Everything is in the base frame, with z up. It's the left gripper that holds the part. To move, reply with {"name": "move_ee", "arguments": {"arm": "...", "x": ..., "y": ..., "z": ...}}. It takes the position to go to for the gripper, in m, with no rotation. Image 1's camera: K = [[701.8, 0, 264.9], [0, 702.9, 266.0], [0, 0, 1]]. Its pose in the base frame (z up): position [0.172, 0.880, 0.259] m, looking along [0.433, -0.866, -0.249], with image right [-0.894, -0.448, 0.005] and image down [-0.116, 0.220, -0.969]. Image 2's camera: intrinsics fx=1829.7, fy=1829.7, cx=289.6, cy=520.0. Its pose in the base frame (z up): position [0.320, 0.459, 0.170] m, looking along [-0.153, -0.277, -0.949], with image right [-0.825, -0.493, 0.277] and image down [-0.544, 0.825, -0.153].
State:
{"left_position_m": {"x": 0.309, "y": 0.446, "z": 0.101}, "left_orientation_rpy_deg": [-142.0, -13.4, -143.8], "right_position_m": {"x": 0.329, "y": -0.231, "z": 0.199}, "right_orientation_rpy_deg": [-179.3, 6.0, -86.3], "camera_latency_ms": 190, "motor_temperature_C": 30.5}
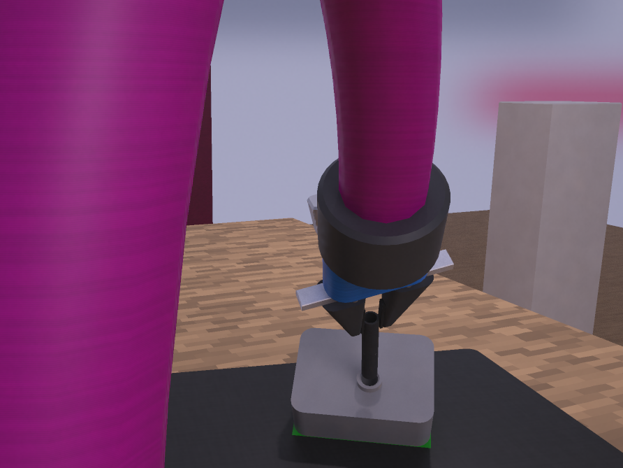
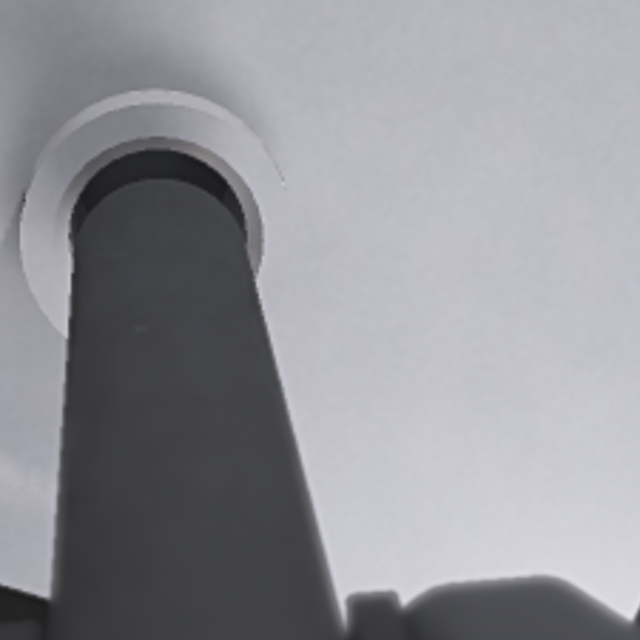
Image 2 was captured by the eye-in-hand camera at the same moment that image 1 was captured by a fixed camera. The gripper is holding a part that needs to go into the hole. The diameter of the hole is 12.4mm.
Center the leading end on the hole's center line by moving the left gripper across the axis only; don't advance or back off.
{"name": "move_ee", "arguments": {"arm": "left", "x": 0.309, "y": 0.446, "z": 0.101}}
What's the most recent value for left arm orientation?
[-142.0, -13.4, -143.8]
